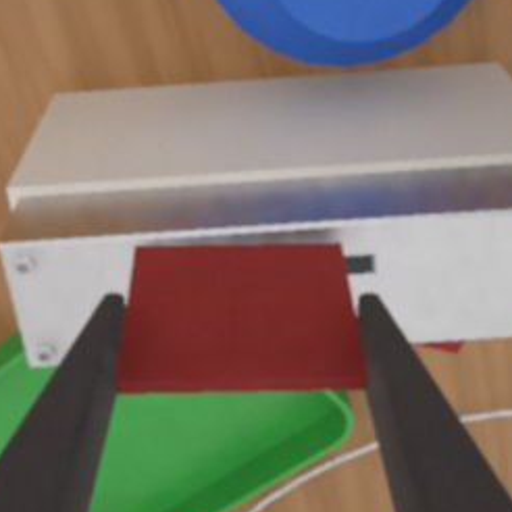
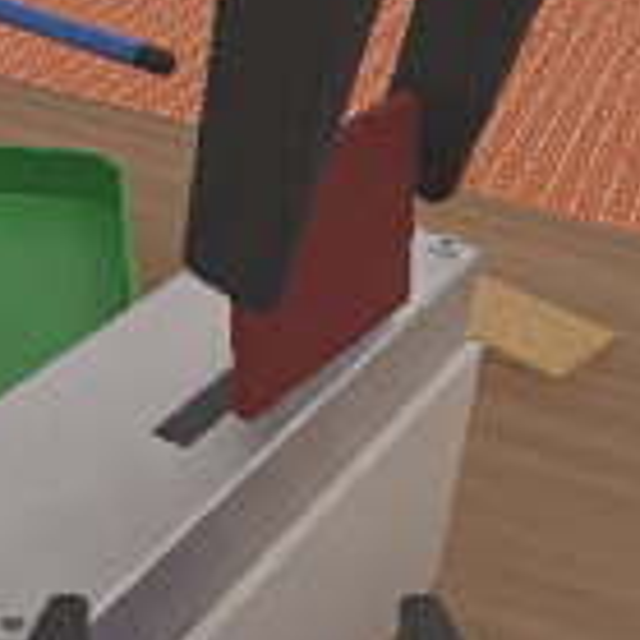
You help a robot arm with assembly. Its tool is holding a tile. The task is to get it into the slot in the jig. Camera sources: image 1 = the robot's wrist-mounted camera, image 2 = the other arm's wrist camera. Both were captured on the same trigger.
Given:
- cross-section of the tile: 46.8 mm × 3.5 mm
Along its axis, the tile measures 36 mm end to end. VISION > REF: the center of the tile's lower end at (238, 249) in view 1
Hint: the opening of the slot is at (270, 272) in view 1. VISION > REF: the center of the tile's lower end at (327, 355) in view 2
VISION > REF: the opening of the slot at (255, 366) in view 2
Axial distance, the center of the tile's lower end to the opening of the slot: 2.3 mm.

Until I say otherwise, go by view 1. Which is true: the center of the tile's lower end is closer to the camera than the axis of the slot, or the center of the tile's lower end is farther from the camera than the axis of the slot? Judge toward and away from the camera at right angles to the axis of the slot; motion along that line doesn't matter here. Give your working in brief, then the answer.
View 1: leading end at (238, 249), slot at (270, 272)
View 2: leading end at (327, 355), slot at (255, 366)
Let g be the gap along the axis, d the offset away from view 1's camera, and s the offset to the right in view 1
s ≈ -7.1 mm
In view 1 it looks -5.5 mm out along the axis: 0.62 g + 0.78 d + 0.02 s = -5.5
In view 2 it looks 10.9 mm across the axis (right is positive): -0.88 d - 0.47 s = 10.9
Solving: g = 2.2 mm, d = -8.6 mm
Final answer: Closer
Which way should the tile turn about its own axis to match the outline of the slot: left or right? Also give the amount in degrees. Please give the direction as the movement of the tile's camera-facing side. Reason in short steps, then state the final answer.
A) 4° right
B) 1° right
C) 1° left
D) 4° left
Across its leading end, its midline runs from (135, 250) to (341, 247)
Matched to the slot, that would run from (136, 256) to (341, 242)
So it's rolled about 4° right
Final answer: D
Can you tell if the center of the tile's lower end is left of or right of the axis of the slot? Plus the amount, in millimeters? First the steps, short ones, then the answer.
Leading end at (238, 249), slot at (270, 272)
Gap along the axis ≈ 2.3 mm
Pushed straight in, it lands at (238, 243)
Its miss has a component of 30.3 px left
Scale that way ≈ 4.3 px/mm
Offset = 30.3 / 4.3 = 7.0 mm
Final answer: 7.0 mm left
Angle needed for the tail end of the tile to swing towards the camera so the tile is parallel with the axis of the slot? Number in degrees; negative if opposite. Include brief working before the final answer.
If it were straight, the tile would be seen about 37° from end-on
It's seen about 44° from end-on
Its tail end leans 44 - 37 = 7° farther from the camera, so its leading end points closer to the camera
Final answer: 7
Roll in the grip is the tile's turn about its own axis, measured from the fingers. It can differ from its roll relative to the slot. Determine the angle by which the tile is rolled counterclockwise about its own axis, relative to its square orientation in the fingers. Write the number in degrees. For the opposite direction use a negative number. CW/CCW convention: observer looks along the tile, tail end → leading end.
0
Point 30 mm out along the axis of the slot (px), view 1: (277, 368)
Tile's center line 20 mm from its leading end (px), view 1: (240, 318)
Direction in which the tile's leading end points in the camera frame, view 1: [-0.02, -0.54, 0.84]
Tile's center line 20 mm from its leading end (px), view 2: (330, 237)
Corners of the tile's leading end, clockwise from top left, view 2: (231, 417), (392, 297), (410, 302), (252, 424)
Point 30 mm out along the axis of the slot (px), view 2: (276, 191)
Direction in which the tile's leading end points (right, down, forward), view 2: [0.00, 0.92, 0.39]
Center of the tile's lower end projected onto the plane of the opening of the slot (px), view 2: (325, 368)
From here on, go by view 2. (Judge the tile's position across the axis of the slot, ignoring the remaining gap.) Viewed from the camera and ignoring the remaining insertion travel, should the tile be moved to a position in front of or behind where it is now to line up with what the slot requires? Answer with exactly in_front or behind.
in_front
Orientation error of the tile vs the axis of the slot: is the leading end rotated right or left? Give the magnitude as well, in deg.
6° right
